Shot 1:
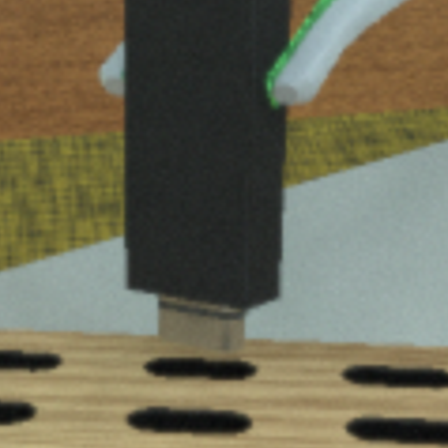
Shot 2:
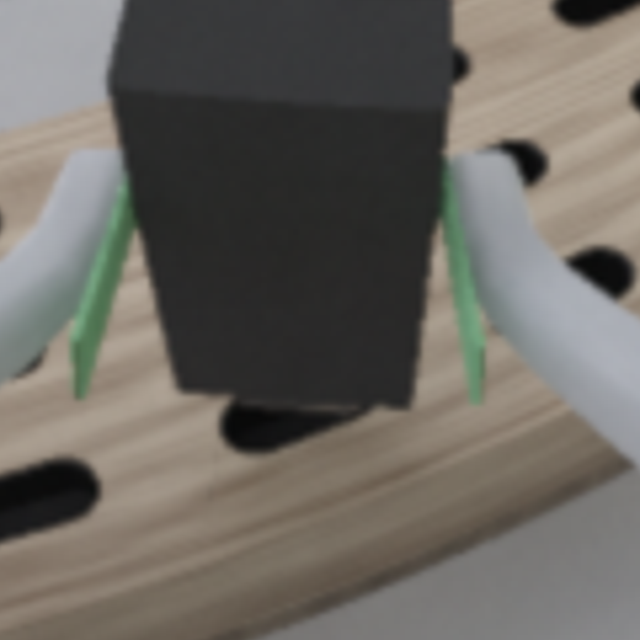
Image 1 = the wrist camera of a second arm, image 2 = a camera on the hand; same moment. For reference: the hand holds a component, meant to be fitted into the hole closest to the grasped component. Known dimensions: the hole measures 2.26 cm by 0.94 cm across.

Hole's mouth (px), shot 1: [200, 368]
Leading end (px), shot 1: [200, 342]
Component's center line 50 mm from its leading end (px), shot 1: [205, 95]
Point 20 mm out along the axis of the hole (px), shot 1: [201, 277]
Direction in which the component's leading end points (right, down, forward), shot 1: [-0.02, 0.96, 0.29]
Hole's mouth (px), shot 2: [301, 405]
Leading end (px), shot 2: [299, 387]
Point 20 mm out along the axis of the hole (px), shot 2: [291, 334]
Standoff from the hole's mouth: 5.8 mm
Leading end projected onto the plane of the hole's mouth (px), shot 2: [301, 406]
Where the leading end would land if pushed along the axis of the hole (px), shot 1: [200, 368]

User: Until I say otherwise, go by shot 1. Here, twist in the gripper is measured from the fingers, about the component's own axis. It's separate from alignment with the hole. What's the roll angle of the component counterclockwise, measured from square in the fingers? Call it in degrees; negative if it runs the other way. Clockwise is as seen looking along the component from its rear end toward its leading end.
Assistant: -4

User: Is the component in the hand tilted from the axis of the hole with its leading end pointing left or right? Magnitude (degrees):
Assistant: 0°

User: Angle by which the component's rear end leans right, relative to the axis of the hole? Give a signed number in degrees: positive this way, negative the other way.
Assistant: 0

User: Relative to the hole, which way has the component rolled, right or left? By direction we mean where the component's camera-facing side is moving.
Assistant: Left

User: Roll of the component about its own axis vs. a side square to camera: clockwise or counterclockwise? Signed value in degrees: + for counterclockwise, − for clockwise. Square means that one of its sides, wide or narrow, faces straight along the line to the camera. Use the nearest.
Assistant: -33

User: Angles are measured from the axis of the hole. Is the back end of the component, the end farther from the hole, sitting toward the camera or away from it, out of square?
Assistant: Away from it
